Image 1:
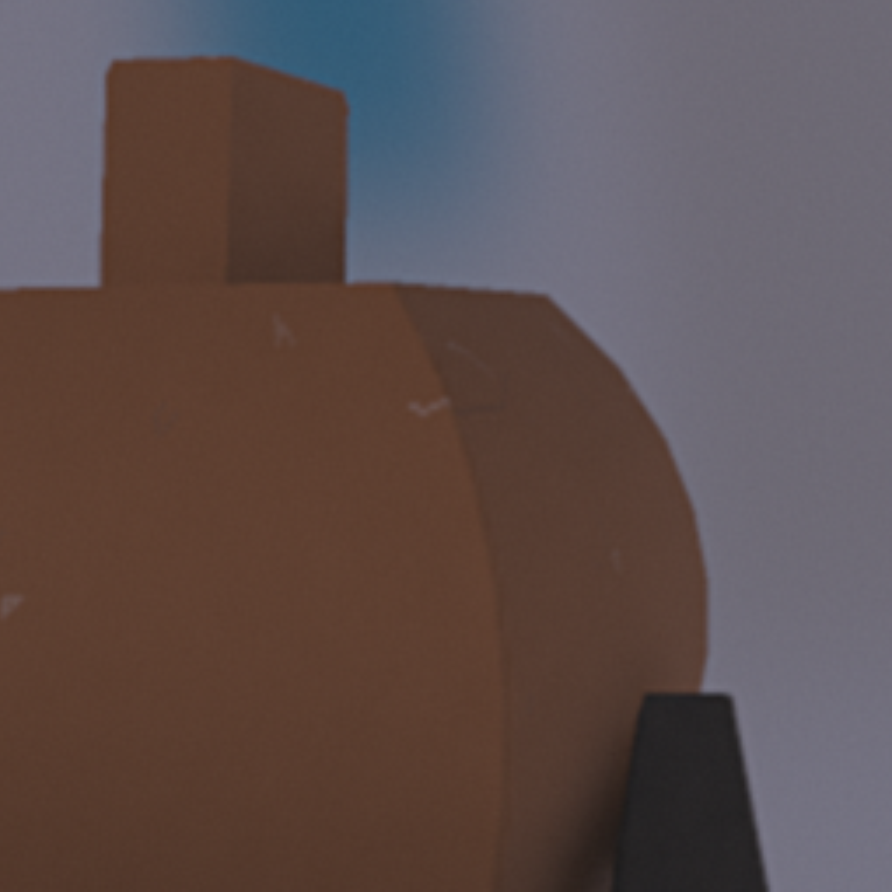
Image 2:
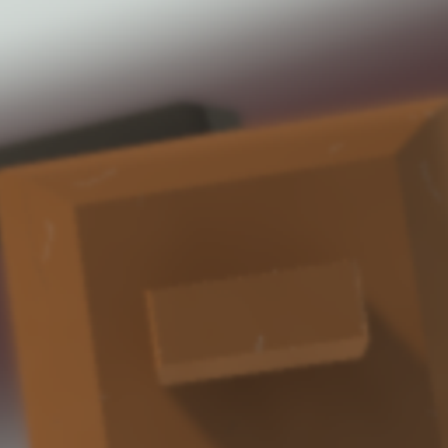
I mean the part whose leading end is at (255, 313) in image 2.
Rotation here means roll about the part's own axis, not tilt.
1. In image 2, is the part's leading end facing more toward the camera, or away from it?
toward
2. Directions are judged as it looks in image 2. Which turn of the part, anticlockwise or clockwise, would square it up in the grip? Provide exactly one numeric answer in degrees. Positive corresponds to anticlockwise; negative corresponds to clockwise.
+7.7
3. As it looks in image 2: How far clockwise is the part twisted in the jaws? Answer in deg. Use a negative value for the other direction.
+7.7
